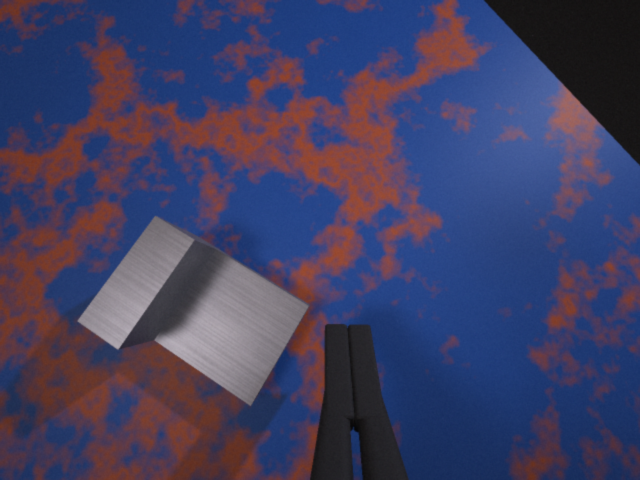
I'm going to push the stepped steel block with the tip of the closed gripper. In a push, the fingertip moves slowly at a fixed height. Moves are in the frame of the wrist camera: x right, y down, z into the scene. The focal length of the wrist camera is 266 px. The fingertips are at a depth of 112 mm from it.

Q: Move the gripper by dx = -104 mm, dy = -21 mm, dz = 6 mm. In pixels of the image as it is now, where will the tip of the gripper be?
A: [109, 279]

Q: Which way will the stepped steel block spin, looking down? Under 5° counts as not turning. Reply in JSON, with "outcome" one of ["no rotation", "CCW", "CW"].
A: {"outcome": "CCW"}
